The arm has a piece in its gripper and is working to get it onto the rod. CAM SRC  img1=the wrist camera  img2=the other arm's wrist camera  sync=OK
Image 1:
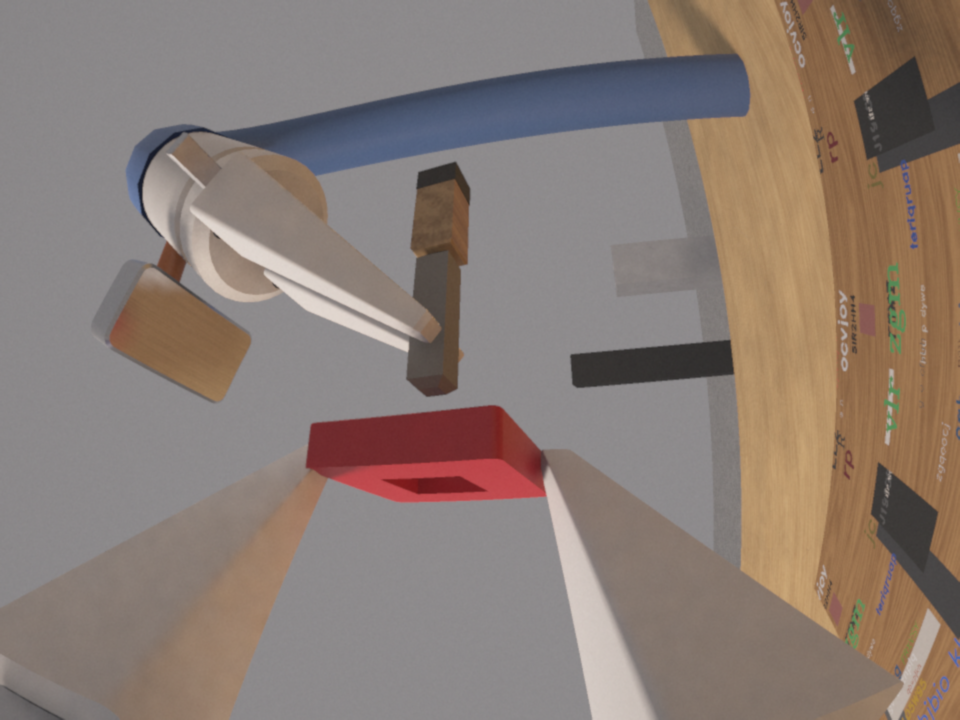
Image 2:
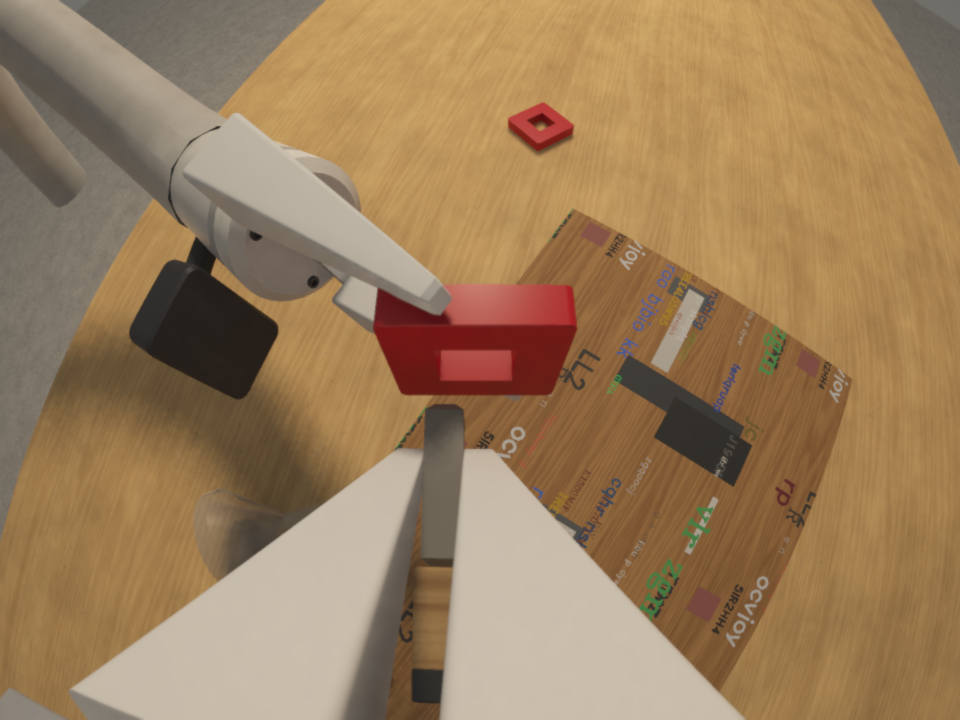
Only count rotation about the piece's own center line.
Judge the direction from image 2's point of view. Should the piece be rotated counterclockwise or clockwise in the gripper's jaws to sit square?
Counterclockwise
